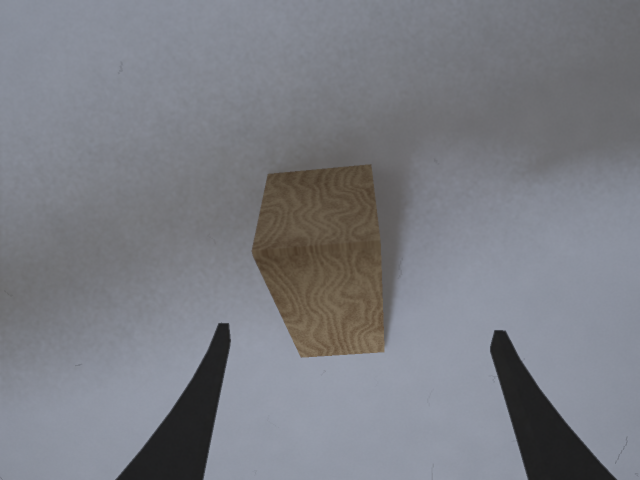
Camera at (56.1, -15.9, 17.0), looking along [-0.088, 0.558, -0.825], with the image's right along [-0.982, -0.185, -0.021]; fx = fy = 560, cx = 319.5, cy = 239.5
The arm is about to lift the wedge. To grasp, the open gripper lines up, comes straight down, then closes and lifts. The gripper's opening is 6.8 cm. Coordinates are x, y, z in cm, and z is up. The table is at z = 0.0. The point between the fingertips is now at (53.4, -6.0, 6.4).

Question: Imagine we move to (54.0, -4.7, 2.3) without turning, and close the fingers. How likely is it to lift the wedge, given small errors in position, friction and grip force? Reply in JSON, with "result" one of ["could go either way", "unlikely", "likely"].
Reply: {"result": "likely"}

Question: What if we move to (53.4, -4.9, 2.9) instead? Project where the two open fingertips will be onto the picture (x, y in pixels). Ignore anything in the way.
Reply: (243, 281) and (455, 287)

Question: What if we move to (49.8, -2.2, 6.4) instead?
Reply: (335, 438) and (561, 444)

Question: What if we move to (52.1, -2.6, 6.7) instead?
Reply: (263, 429) and (497, 435)

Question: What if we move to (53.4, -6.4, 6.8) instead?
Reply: (229, 331) and (501, 338)

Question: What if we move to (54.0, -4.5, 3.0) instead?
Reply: (224, 290) and (434, 296)

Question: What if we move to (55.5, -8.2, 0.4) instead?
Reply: (202, 142) and (413, 147)

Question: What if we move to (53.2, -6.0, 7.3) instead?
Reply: (235, 358) and (511, 365)
